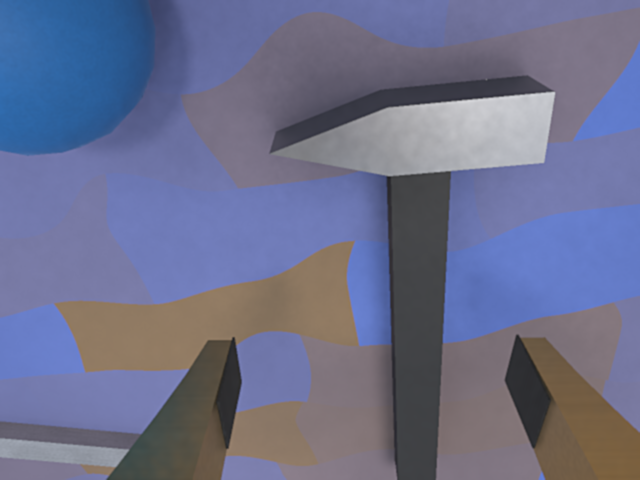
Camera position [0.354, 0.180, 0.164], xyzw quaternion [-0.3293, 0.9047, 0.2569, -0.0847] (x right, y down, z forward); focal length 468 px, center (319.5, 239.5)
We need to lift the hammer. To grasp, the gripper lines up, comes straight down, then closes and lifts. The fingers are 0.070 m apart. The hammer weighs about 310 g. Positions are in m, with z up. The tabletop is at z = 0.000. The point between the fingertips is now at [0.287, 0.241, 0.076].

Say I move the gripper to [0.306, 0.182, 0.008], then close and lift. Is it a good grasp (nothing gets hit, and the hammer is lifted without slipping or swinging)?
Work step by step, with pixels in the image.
Open fingertips: [331, 74] and [551, 69]
Their height above the table: 0.008 m
Way in: clear.
The fingers overlap it by 0.014 m from their tips.
They meet a corner or a slope.
That's too steep for friction to hold.
Answer: No

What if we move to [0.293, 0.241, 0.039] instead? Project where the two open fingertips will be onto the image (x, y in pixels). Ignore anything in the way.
[244, 266] and [460, 264]
